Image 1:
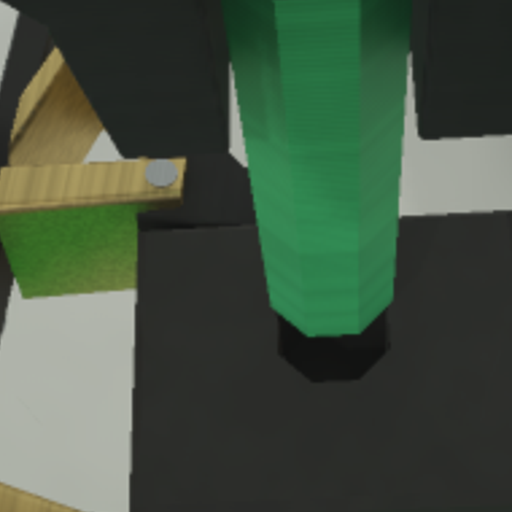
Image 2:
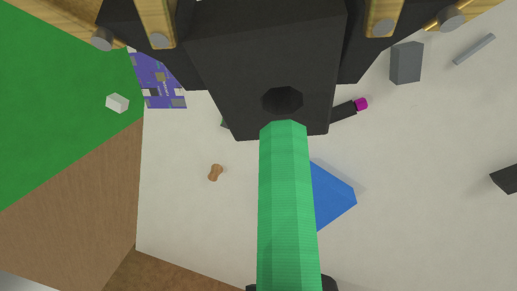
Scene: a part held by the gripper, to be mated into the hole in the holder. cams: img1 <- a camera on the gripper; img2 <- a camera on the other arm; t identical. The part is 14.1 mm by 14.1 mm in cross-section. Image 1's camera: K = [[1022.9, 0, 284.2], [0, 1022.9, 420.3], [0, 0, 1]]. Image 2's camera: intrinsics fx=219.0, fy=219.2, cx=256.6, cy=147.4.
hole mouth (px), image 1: x=333, y=330
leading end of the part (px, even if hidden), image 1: x=330, y=285
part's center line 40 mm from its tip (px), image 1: x=319, y=43
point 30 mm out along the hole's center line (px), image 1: x=326, y=196
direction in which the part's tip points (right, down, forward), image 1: [0.07, 0.37, 0.93]
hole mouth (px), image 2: x=282, y=101
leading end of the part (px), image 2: x=283, y=130
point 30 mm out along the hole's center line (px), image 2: x=285, y=186
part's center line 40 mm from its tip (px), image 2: x=288, y=278
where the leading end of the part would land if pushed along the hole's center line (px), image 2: x=282, y=101
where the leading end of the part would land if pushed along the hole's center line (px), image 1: x=333, y=330
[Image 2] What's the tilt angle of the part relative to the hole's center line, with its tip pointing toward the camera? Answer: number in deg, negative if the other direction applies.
0.0
